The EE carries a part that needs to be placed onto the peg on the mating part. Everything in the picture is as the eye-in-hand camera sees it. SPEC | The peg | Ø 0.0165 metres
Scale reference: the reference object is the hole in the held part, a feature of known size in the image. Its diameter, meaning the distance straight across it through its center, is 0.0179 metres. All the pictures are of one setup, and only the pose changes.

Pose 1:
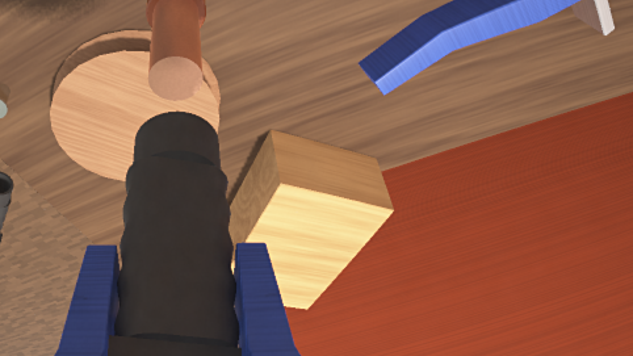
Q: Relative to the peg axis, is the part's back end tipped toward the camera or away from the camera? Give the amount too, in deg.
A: 0 degrees
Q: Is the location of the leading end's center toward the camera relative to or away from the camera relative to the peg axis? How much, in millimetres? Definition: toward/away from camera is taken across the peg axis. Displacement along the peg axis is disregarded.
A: 0 mm
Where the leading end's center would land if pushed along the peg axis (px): [176, 79]
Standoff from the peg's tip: 30 mm

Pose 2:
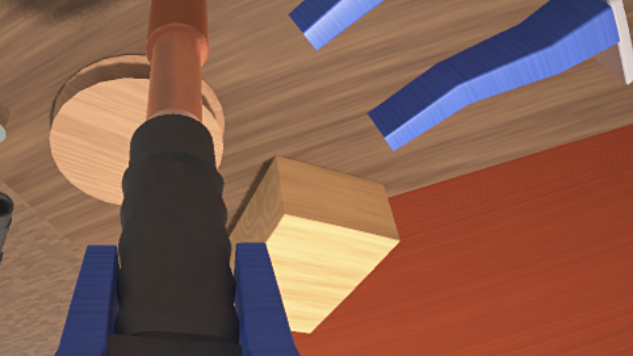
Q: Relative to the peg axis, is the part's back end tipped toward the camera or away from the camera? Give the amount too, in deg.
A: 2 degrees toward
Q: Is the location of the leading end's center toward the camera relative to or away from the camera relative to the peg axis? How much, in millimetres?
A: 5 mm toward
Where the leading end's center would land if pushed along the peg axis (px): [173, 116]
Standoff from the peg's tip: 12 mm

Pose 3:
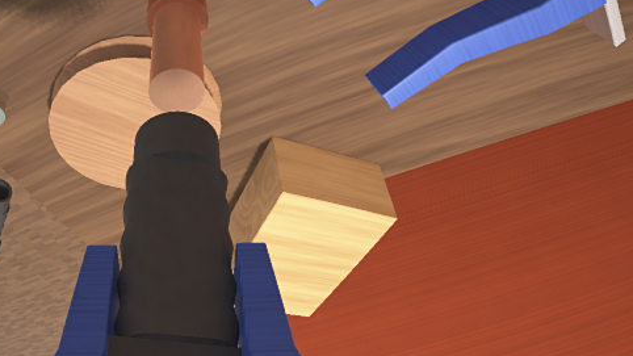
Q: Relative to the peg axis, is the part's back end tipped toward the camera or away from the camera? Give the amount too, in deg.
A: 0 degrees
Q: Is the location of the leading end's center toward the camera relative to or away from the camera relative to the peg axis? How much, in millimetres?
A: 0 mm
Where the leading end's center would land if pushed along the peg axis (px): [176, 92]
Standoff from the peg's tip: 23 mm

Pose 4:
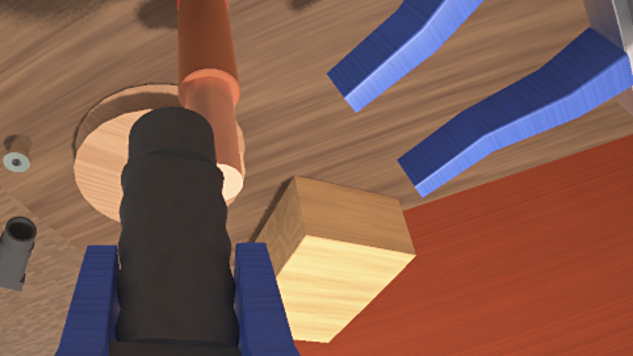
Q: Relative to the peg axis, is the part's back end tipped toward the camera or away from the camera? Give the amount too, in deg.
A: 2 degrees away
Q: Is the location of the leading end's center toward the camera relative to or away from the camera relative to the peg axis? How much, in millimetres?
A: 23 mm toward
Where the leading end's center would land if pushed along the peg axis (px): [171, 124]
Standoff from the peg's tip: 5 mm

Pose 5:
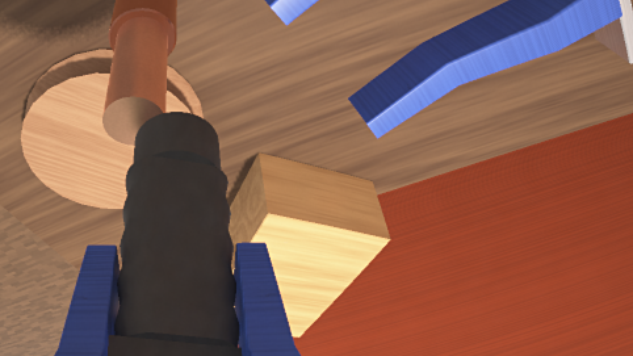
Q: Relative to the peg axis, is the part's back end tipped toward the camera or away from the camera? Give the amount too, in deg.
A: 0 degrees
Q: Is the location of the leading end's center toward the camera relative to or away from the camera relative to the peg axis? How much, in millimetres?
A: 4 mm away
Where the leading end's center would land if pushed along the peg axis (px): [176, 134]
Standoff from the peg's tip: 4 mm

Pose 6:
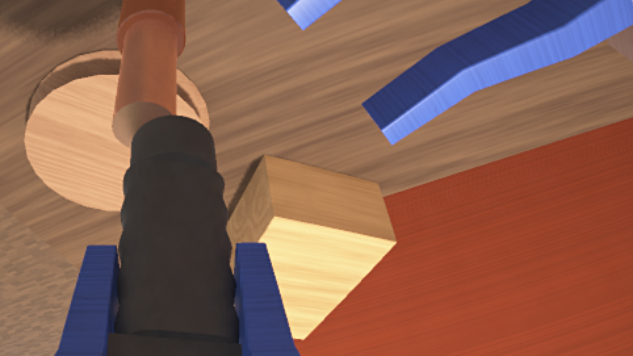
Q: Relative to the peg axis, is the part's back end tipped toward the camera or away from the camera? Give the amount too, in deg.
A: 2 degrees toward
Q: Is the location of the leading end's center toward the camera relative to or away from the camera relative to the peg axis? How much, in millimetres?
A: 6 mm away
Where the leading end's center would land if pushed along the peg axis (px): [172, 146]
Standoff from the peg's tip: 1 mm

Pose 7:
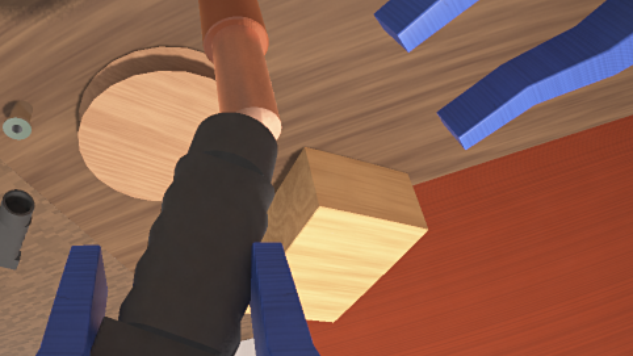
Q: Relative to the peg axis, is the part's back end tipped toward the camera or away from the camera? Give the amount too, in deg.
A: 4 degrees toward
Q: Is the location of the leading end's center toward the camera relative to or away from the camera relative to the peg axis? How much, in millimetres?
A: 4 mm toward
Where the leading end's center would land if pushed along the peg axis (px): [232, 121]
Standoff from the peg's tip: 9 mm

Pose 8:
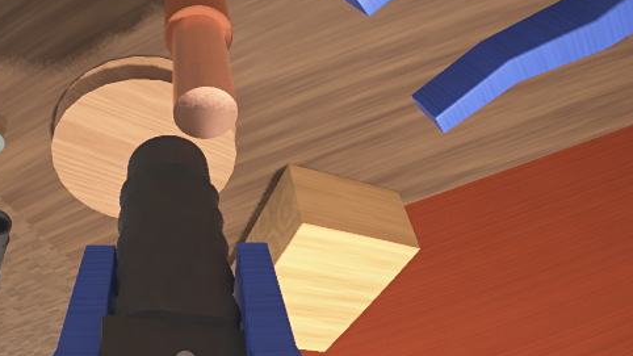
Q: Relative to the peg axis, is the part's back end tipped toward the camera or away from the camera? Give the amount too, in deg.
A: 10 degrees toward
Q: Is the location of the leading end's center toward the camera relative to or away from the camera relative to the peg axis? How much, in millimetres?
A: 16 mm away
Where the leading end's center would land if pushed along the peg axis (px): [167, 162]
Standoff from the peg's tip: 3 mm
